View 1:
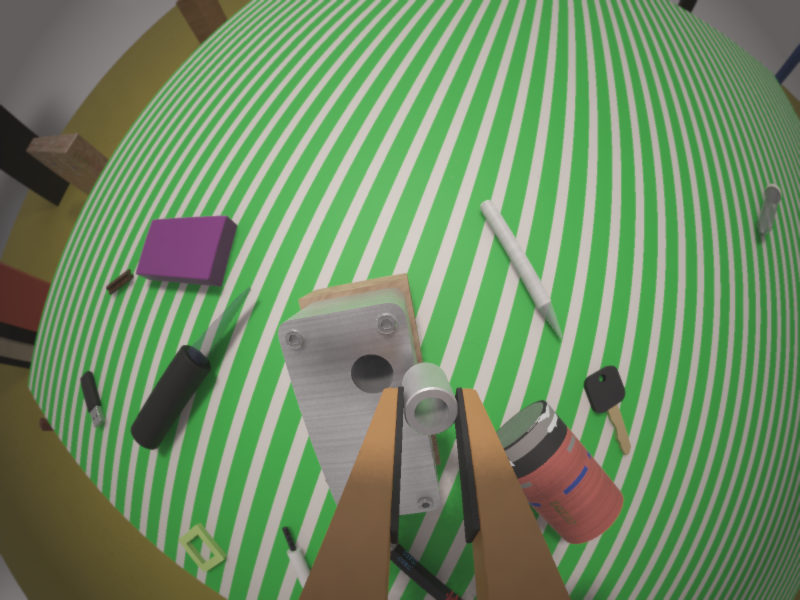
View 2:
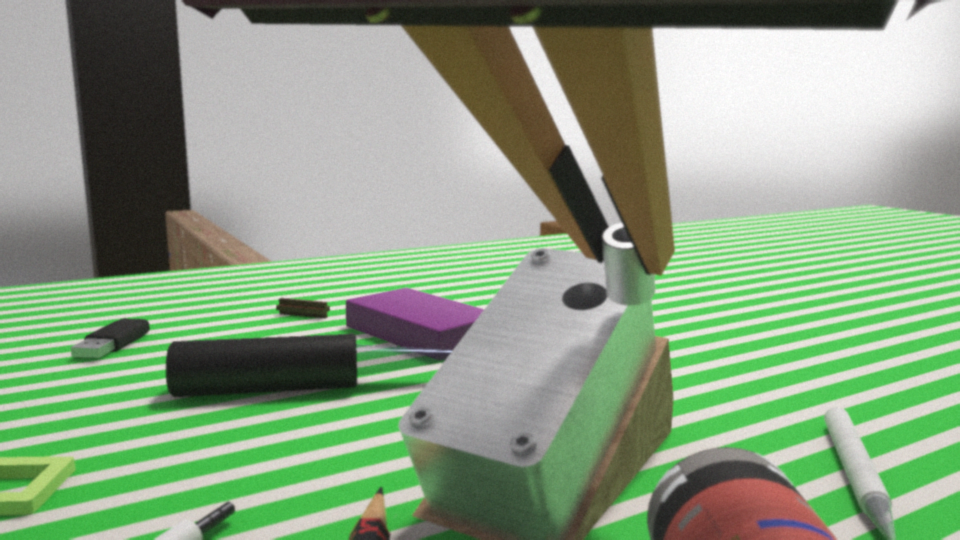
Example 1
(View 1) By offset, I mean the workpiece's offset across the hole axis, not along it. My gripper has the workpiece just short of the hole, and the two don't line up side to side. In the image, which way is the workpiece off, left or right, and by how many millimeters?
Right, 15.1 mm

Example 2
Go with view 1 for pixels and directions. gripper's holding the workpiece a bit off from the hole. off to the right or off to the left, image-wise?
to the right

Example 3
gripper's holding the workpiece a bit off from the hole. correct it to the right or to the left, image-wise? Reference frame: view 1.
to the left

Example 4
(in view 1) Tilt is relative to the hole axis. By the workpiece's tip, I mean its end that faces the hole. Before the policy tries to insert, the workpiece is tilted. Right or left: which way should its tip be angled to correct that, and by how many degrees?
Right, 2 degrees

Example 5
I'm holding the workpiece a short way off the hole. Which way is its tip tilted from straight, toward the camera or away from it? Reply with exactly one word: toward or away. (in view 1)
away

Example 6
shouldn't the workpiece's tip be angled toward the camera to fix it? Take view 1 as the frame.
yes

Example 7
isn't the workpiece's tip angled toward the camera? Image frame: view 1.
no
